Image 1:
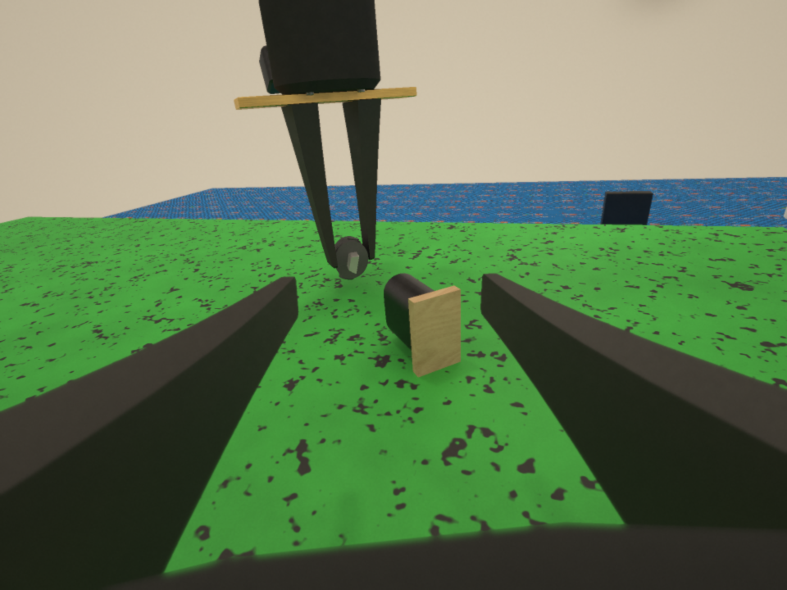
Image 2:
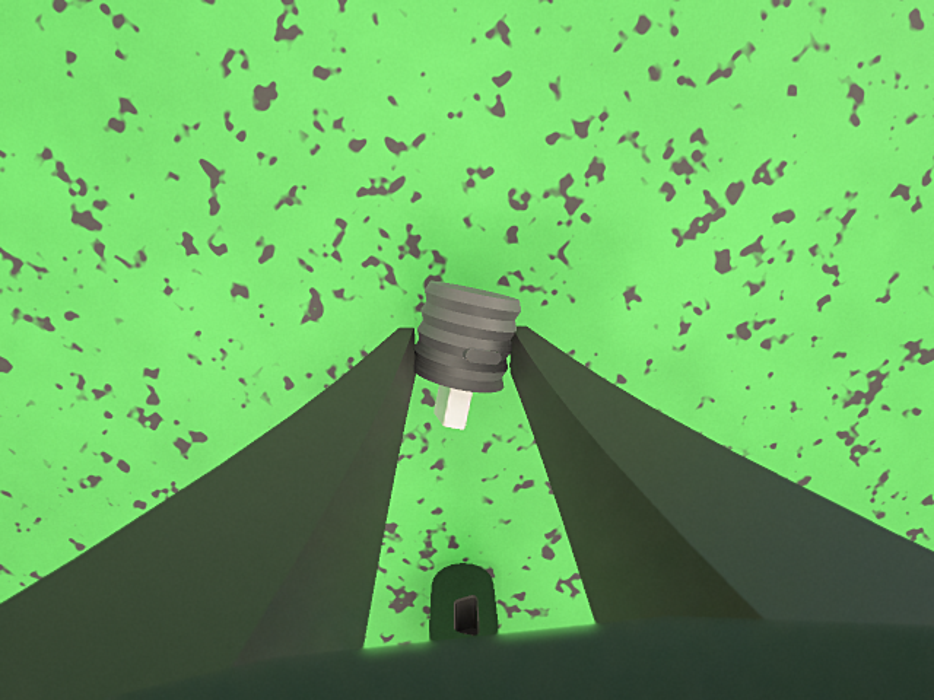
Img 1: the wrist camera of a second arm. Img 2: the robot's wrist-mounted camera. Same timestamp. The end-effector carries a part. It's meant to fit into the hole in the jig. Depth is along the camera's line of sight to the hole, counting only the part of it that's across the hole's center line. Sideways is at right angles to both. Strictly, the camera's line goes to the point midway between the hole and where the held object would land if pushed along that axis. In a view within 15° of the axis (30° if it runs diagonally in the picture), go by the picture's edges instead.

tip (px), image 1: (353, 264)
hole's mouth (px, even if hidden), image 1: (402, 297)
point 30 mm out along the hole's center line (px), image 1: (381, 281)
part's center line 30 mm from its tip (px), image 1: (348, 255)
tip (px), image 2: (447, 419)
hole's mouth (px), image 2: (466, 614)
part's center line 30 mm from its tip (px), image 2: (469, 317)
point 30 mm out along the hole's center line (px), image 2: (465, 537)
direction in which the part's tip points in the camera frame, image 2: [-0.20, 0.96, 0.18]
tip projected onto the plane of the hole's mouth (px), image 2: (452, 616)
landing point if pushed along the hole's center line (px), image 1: (395, 298)

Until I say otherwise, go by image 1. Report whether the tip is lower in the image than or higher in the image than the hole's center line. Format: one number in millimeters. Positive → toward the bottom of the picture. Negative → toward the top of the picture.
3

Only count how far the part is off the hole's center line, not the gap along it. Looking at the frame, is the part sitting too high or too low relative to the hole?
Too low

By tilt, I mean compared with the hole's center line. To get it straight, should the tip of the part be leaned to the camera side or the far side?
Lean it 12° to the far side.

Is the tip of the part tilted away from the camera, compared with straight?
No

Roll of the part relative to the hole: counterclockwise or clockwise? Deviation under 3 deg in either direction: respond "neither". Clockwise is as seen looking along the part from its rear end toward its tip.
counterclockwise

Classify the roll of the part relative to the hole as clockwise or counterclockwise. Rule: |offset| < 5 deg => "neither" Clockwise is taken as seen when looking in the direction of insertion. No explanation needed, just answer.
counterclockwise

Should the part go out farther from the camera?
Yes

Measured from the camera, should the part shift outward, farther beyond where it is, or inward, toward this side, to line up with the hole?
Outward
